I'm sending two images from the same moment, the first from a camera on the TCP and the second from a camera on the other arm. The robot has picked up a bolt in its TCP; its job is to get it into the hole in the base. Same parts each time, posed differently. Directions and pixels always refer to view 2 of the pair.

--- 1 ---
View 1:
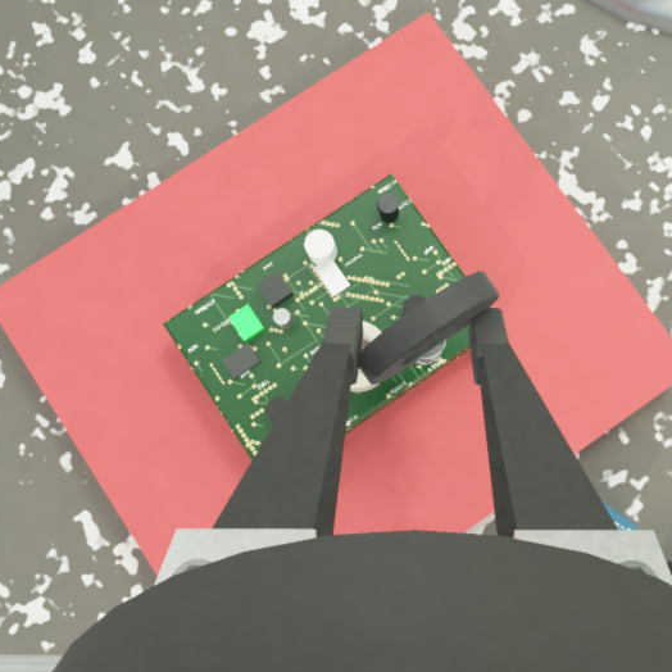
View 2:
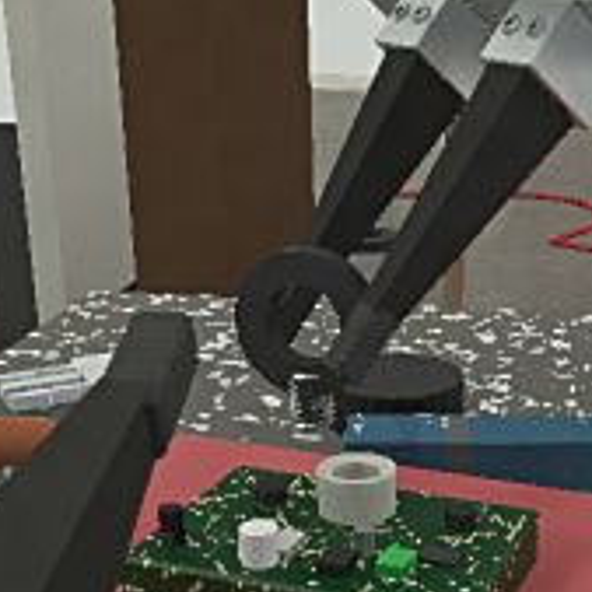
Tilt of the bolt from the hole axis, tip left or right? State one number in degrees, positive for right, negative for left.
1
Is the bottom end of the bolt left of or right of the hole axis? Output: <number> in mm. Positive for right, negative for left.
-9.5

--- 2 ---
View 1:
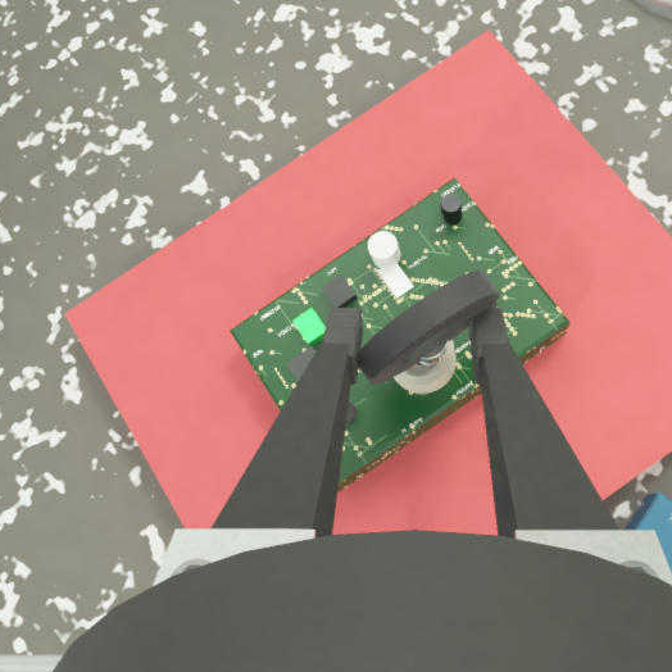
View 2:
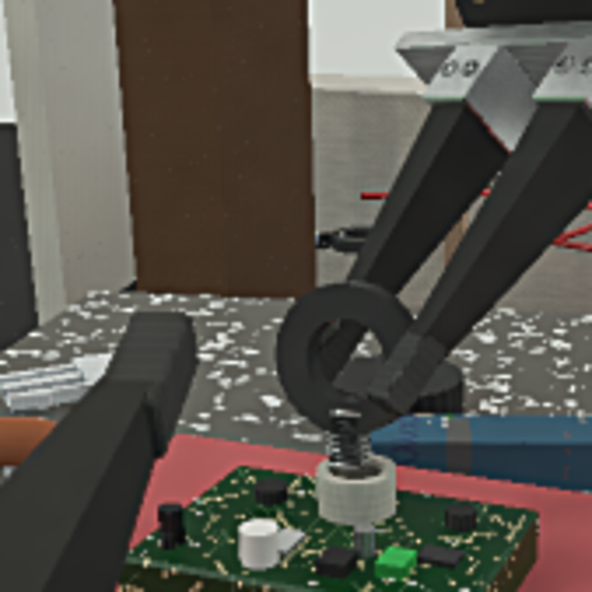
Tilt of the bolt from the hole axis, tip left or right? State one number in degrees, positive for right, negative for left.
-2
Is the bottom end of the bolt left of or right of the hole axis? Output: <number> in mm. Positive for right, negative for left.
-1.6

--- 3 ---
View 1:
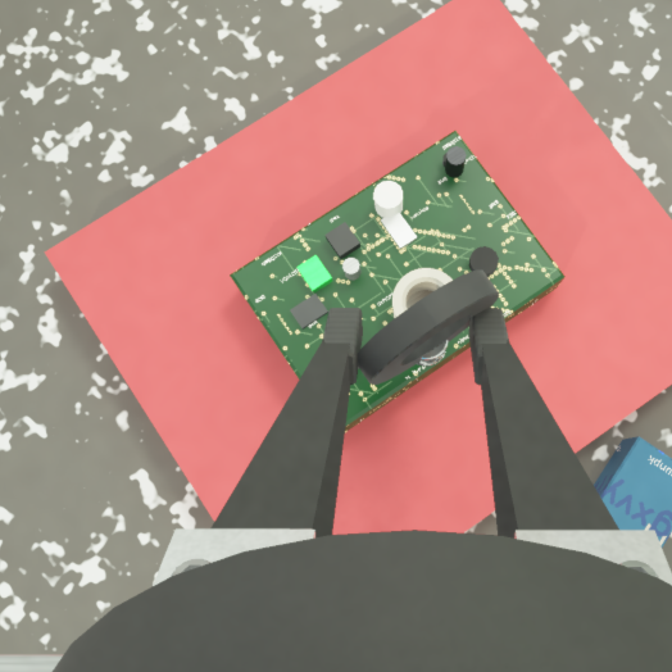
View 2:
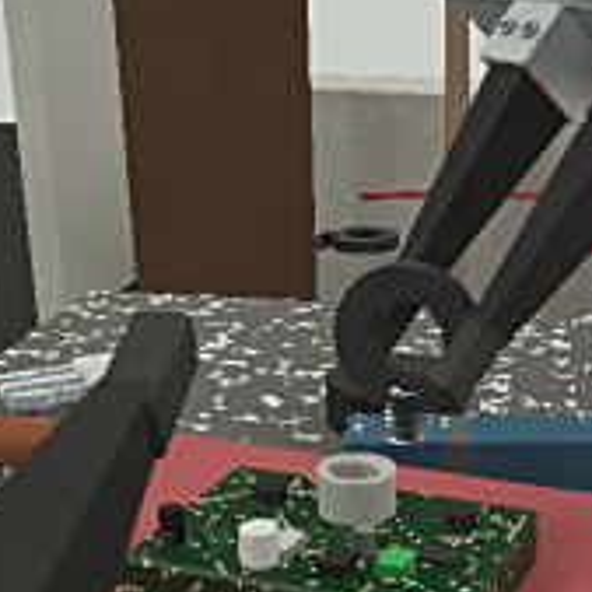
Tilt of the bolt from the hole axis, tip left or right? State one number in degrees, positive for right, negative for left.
-2
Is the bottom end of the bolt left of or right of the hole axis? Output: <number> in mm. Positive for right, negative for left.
10.8
